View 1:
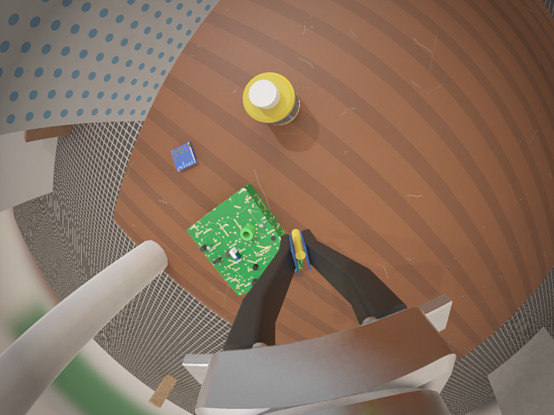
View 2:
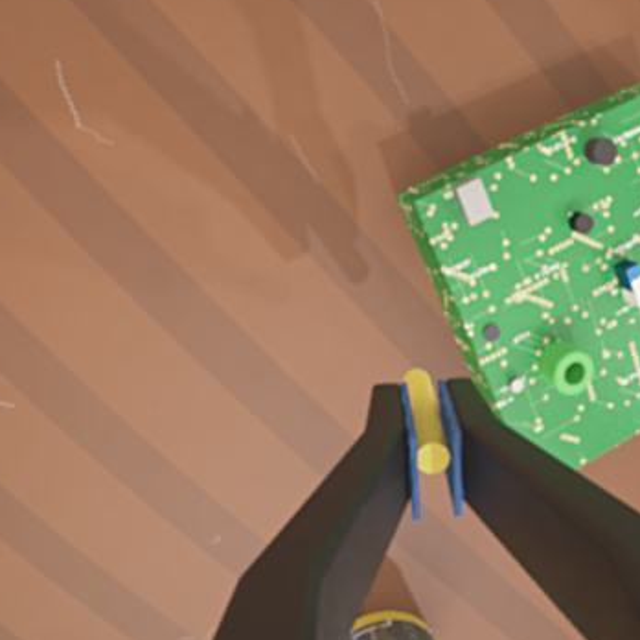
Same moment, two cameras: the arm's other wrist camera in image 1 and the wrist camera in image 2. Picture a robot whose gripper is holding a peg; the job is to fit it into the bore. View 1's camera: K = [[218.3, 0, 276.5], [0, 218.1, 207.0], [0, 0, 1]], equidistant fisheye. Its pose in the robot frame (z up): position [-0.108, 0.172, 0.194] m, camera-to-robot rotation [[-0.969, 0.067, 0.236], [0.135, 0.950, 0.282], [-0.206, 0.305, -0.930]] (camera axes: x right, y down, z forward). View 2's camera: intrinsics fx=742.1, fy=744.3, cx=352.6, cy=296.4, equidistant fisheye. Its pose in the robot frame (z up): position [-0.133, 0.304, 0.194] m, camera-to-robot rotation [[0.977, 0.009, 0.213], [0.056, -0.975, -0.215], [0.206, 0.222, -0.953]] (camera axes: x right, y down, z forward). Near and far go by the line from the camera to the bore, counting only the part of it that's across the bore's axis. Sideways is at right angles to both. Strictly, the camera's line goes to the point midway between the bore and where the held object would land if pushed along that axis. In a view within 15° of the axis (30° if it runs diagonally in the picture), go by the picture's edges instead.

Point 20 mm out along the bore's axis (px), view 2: (612, 399)
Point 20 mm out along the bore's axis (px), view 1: (238, 245)
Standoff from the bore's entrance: 0.8 mm
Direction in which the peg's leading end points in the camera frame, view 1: [0.00, -0.25, 0.97]
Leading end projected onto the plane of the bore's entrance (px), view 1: (295, 232)
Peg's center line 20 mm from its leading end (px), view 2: (423, 414)
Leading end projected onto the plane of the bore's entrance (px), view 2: (415, 380)
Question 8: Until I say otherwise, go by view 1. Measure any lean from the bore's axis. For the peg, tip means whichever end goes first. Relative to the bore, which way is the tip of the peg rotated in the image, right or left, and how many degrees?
Left, 9 degrees
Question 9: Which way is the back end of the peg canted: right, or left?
It's canted right.
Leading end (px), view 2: (416, 381)
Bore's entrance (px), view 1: (246, 234)
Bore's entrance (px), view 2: (574, 373)
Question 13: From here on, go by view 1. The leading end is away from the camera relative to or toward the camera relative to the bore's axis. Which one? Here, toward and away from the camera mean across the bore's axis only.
Toward
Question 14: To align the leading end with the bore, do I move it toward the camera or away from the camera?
Away
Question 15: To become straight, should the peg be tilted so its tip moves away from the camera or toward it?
It should be tilted so its tip moves toward the camera.
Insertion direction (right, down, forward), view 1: [0.21, -0.31, 0.93]
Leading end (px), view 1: (295, 232)
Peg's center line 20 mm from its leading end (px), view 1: (297, 242)
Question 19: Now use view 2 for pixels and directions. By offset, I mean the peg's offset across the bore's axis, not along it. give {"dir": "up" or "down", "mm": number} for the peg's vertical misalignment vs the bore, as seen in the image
{"dir": "down", "mm": 27.4}
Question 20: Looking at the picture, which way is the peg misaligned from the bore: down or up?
Down
